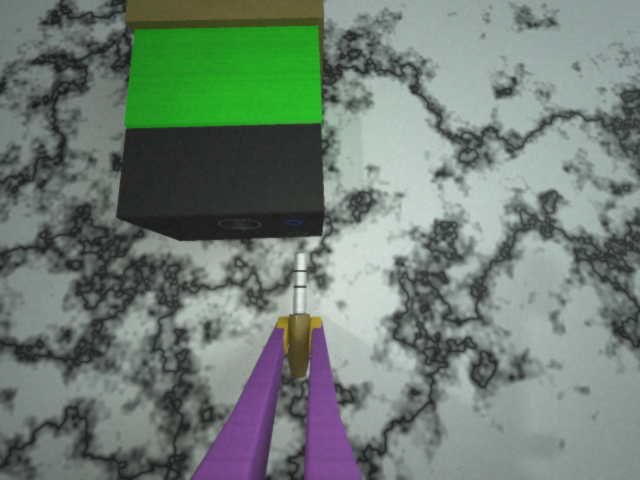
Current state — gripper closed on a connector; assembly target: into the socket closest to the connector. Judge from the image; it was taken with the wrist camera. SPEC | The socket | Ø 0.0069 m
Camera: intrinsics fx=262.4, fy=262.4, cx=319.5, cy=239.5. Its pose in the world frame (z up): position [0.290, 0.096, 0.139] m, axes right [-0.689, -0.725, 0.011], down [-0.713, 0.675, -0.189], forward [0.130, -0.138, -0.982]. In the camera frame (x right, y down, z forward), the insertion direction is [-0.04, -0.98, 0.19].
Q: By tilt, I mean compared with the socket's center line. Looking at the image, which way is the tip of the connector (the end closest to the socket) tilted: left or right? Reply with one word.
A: right
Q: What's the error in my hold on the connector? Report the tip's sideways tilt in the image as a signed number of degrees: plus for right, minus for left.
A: 2°
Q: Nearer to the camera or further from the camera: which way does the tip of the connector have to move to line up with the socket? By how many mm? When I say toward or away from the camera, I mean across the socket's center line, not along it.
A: Hard to tell from this view: somewhere between 5.0 mm nearer and 5.0 mm further. A closer look or another angle would help.
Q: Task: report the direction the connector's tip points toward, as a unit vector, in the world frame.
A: [0.73, -0.69, 0.00]
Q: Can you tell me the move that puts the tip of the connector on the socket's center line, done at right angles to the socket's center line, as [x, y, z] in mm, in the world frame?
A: [0.6, 0.7, 2.5]
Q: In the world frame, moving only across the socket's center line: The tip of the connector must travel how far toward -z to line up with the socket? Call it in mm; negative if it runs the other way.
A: -2.5
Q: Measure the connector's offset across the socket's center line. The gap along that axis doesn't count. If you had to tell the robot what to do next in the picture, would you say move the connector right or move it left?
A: I'd say move it left.
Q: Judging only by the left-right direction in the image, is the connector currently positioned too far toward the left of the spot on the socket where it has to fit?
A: No
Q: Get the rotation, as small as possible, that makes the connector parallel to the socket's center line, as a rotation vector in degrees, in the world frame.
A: [0, 0, 2]
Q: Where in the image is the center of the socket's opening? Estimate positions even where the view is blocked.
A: [297, 233]
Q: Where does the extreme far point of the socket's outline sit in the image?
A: [297, 235]
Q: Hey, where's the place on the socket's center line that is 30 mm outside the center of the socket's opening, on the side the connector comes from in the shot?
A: [299, 295]
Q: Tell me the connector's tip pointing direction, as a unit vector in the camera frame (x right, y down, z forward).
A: [0.00, -0.98, 0.19]
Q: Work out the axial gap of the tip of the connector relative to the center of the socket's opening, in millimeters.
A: 8.9
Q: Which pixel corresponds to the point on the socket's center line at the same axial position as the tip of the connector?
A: [298, 251]
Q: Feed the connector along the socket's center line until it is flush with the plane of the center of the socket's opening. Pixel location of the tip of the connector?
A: [300, 234]
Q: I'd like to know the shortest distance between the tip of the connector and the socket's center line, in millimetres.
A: 2.6
